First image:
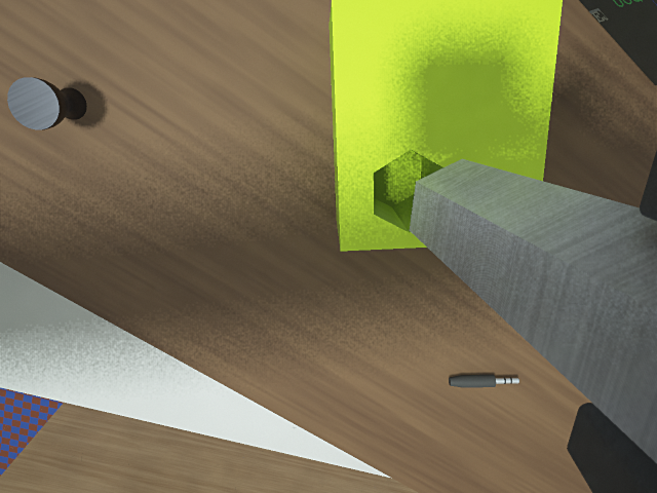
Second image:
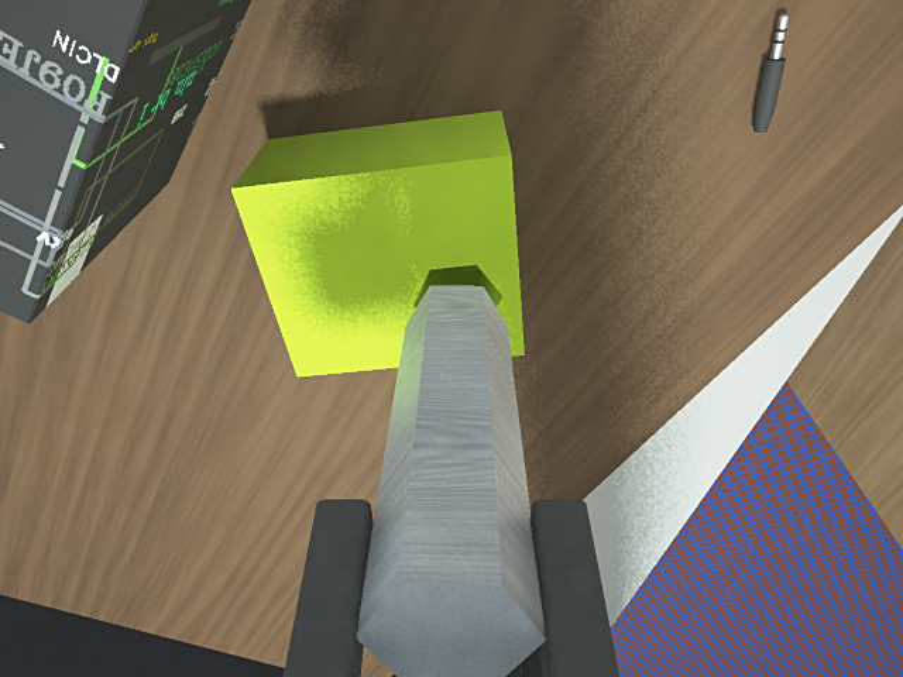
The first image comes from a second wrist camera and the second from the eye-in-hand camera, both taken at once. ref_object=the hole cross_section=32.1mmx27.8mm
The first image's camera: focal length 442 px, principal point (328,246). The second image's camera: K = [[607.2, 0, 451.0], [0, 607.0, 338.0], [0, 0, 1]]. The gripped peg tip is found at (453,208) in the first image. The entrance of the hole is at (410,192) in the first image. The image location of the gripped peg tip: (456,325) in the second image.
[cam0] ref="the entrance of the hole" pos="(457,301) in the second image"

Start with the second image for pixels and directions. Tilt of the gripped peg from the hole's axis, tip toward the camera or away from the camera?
away
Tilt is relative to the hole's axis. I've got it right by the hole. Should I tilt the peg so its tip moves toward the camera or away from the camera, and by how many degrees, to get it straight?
Tip toward the camera, 5°
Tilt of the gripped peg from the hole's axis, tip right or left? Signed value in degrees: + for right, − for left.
1
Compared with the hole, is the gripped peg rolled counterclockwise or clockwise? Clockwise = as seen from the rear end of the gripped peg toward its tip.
clockwise
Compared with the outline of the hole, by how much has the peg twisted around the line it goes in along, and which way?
Clockwise, 7°.
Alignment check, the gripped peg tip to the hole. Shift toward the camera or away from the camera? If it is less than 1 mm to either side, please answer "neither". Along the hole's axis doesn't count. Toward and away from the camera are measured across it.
away
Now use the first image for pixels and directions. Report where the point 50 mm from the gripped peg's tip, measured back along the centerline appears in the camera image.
(541,259)
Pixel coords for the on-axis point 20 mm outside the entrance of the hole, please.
(421,203)
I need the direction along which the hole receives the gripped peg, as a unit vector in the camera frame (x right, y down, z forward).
[-0.02, -0.31, 0.95]
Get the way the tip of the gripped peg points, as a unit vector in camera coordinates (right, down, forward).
[-0.11, -0.30, 0.95]
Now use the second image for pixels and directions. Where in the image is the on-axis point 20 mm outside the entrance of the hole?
(458,333)
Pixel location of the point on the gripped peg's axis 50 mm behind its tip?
(454,428)
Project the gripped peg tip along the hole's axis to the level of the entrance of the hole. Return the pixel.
(455,279)
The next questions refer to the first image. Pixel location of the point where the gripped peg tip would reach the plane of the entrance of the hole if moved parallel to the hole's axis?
(432,192)
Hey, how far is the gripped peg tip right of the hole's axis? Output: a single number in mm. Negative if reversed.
8.8
